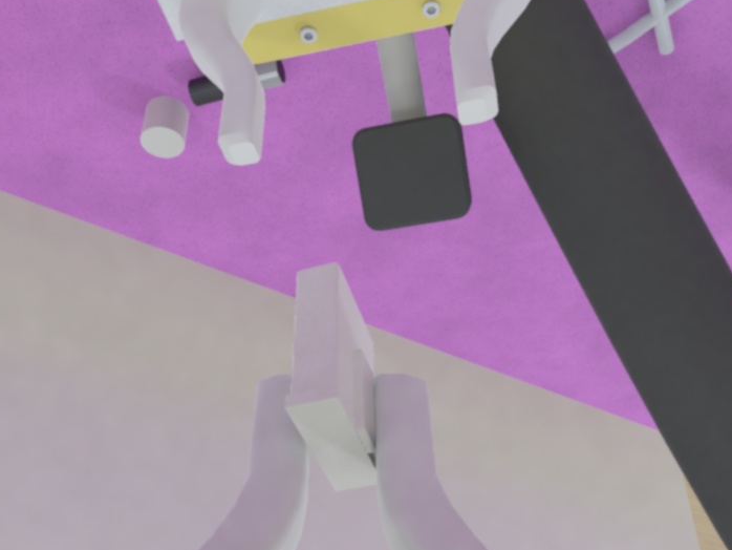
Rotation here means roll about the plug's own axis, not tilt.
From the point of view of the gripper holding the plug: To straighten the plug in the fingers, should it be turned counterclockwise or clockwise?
Clockwise
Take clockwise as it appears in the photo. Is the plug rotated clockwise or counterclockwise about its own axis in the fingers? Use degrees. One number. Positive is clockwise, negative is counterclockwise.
-18
